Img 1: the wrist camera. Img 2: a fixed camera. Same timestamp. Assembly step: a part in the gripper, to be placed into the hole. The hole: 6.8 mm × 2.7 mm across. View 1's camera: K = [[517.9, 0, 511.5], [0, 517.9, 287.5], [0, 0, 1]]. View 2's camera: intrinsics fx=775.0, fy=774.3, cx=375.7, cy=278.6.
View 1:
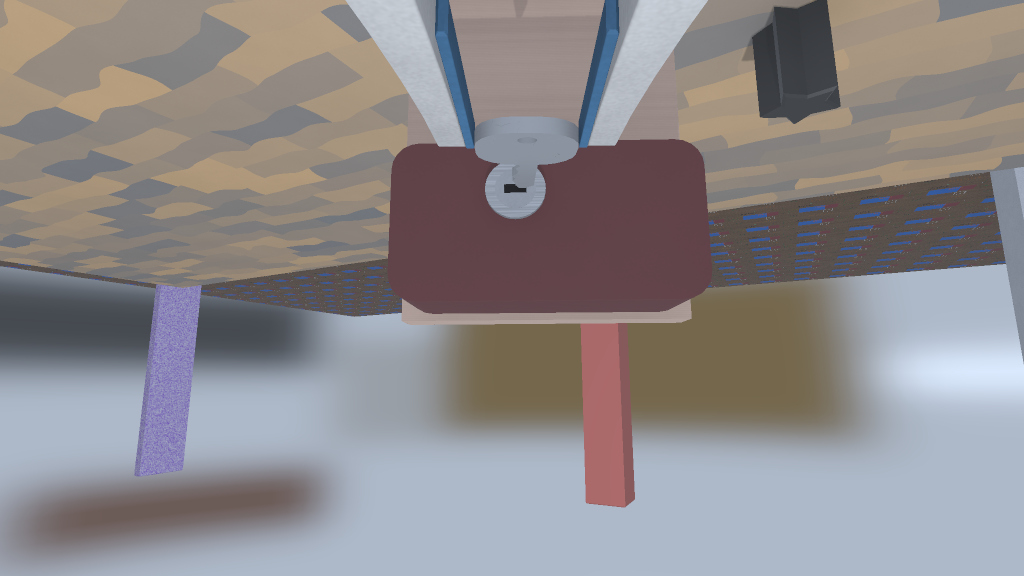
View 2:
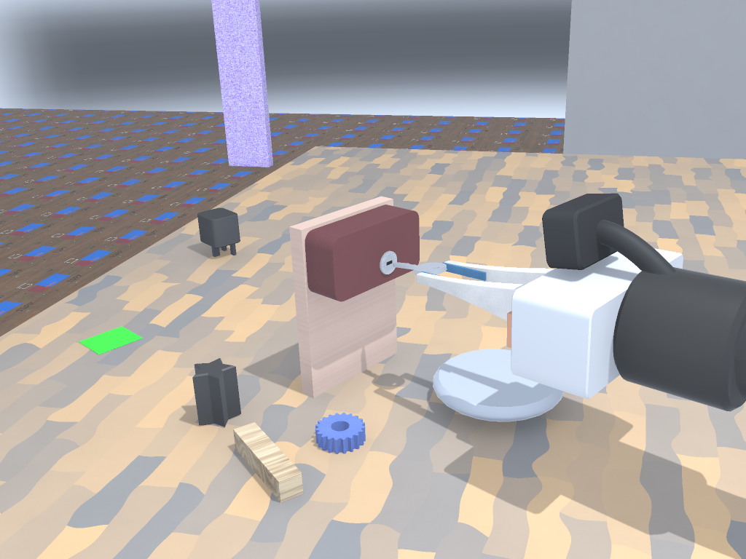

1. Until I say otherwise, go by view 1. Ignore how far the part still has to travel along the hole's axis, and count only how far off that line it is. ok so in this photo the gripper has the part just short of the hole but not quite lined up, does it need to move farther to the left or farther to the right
farther to the left
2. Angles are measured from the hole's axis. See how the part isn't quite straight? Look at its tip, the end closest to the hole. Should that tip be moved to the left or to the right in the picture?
Right
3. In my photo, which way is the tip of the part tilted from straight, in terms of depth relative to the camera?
Away from the camera
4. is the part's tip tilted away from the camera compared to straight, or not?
yes
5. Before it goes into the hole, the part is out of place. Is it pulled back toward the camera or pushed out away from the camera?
Pulled back
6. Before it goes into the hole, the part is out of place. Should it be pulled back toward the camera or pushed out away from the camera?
Pushed out
